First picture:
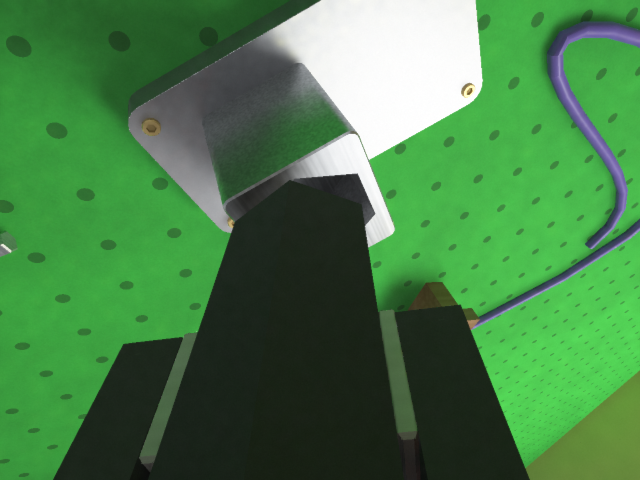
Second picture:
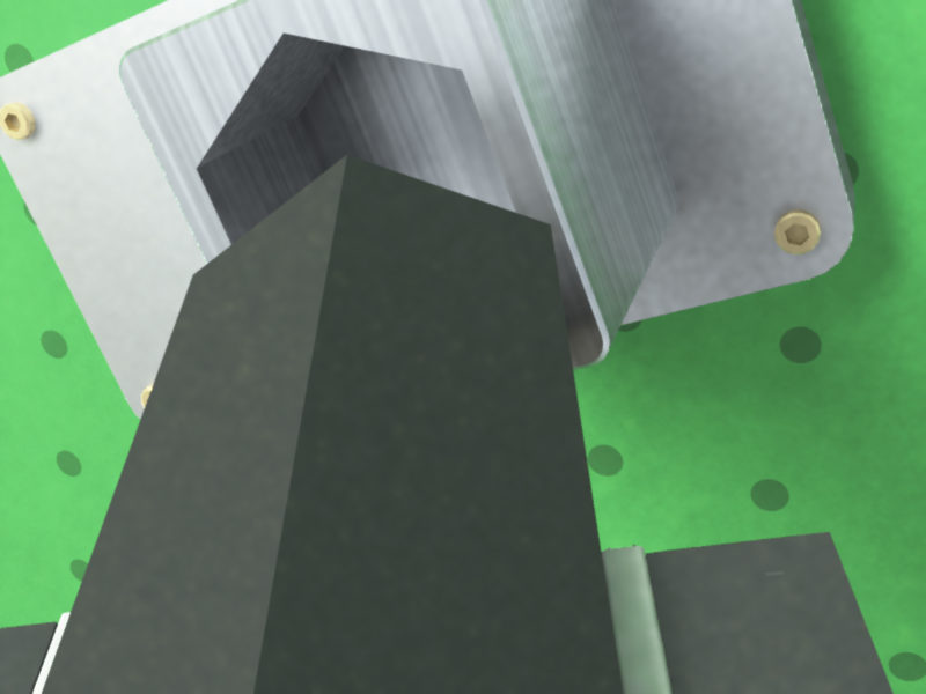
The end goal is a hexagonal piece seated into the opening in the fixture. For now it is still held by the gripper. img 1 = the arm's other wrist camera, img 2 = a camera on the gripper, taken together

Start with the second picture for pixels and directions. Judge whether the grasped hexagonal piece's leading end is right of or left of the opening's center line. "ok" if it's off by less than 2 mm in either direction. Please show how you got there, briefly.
Tip at (390, 326), opening at (357, 207)
Gap along the axis ≈ 9.7 mm
Pushed straight in, it lands at (435, 278)
Its miss has a component of 77.4 px right
Scale that way ≈ 11.95 px/mm
Offset = 77.4 / 11.95 = 6.5 mm
Answer: right
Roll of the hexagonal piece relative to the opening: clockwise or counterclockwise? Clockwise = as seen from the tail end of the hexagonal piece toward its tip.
clockwise
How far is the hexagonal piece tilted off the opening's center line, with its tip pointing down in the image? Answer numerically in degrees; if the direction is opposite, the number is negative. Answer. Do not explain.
-10
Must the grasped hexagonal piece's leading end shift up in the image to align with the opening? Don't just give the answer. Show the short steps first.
Tip at (390, 326), opening at (357, 207)
Gap along the axis ≈ 9.7 mm
Pushed straight in, it lands at (435, 278)
Its miss has a component of 61.7 px down in the image
Scale that way ≈ 12.01 px/mm
Offset = 61.7 / 12.01 = 5.1 mm
Answer: yes
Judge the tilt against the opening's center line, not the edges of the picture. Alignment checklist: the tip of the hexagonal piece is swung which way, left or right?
left
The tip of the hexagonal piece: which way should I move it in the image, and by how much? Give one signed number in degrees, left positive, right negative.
-18°
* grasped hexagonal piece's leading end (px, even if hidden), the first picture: (304, 239)
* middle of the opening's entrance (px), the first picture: (320, 220)
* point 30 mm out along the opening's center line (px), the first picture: (372, 326)
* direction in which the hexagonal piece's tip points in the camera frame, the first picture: [-0.01, -0.57, 0.82]
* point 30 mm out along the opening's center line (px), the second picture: (144, 369)
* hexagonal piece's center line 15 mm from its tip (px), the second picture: (379, 464)
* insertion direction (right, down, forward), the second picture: [0.31, -0.41, 0.86]
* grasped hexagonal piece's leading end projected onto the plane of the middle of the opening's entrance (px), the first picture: (291, 209)
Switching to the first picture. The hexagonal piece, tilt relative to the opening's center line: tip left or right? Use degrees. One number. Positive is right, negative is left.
+15
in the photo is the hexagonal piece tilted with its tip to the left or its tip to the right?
right
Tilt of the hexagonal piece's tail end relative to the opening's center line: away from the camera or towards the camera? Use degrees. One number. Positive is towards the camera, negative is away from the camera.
+15
